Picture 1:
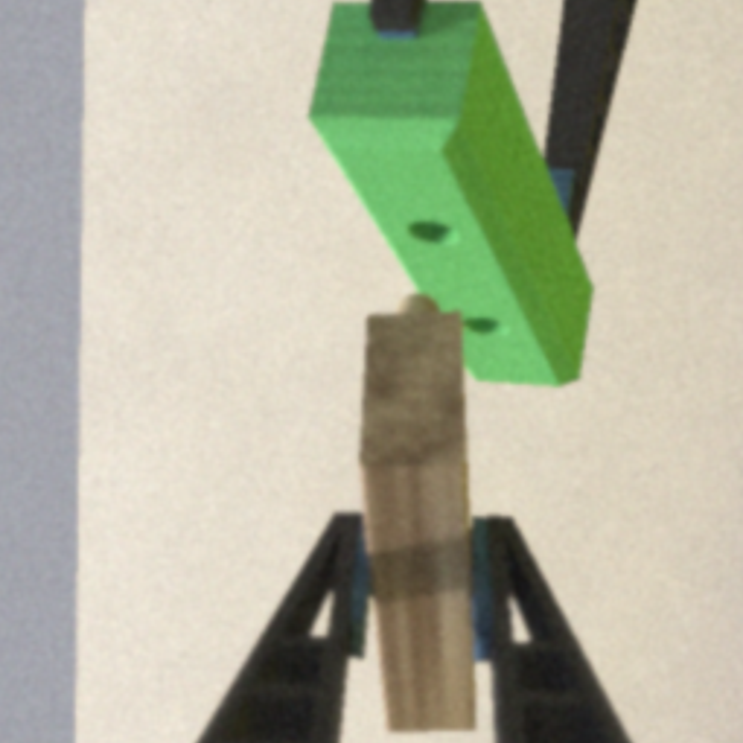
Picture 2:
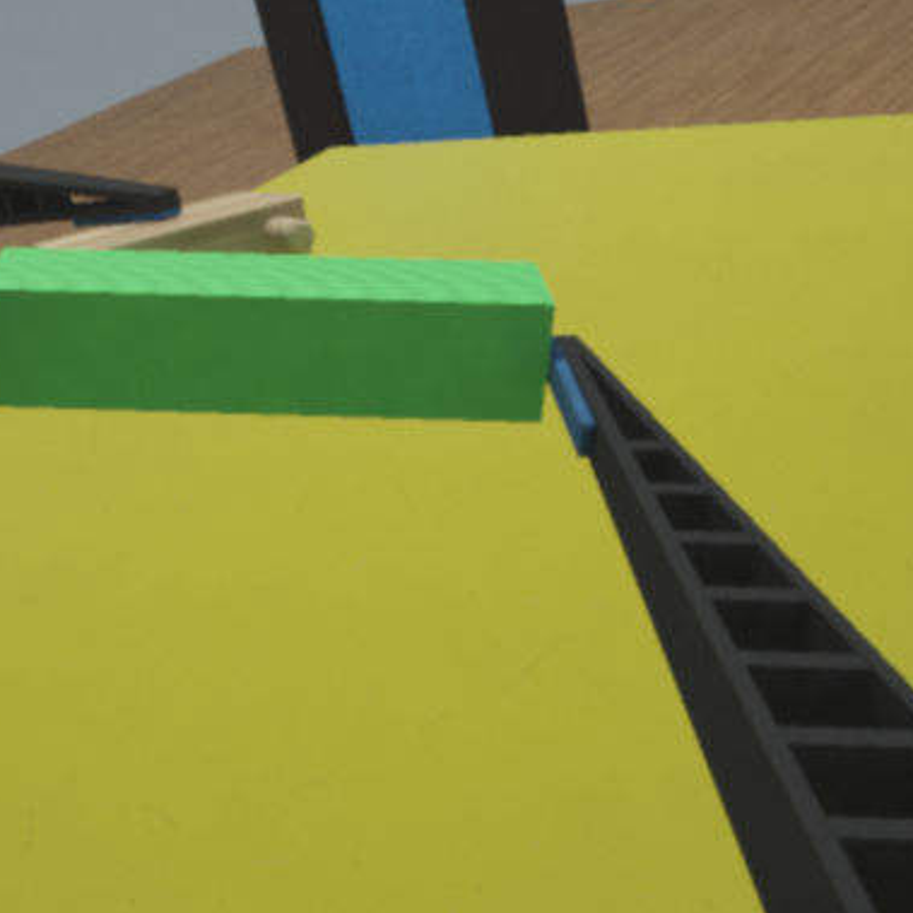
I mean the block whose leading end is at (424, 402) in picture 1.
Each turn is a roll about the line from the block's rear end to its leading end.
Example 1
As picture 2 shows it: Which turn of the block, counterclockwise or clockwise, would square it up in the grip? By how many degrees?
4 degrees counterclockwise

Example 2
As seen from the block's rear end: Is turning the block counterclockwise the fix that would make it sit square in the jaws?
No

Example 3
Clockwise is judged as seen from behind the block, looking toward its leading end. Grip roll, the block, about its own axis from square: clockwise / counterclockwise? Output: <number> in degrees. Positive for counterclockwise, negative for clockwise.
+4
